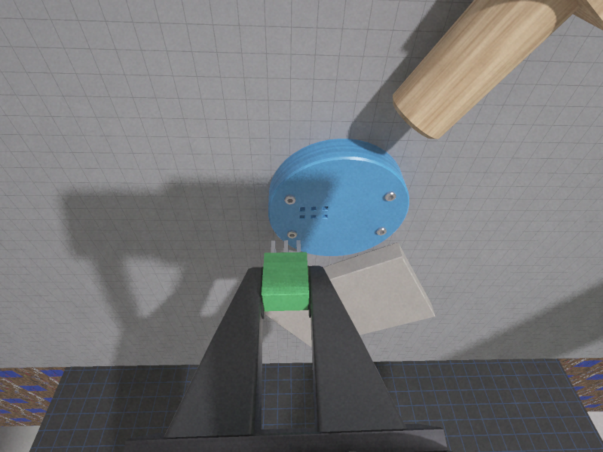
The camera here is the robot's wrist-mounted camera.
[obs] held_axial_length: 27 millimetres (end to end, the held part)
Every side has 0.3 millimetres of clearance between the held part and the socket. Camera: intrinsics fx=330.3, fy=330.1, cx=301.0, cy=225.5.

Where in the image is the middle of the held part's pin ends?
[286, 245]

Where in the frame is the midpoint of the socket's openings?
[313, 213]

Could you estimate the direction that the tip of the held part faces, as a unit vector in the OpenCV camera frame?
[-0.03, -0.72, 0.70]

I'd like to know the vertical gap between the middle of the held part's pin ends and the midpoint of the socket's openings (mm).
18.0 mm

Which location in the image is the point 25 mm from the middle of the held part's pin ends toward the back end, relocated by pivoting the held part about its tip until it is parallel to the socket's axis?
[286, 300]

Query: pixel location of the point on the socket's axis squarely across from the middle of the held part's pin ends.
[316, 244]

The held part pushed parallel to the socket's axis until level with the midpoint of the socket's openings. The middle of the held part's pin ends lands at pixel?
[286, 214]

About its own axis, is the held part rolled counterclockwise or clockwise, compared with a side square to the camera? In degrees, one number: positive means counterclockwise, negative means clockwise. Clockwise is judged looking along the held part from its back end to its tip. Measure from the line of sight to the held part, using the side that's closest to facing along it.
2
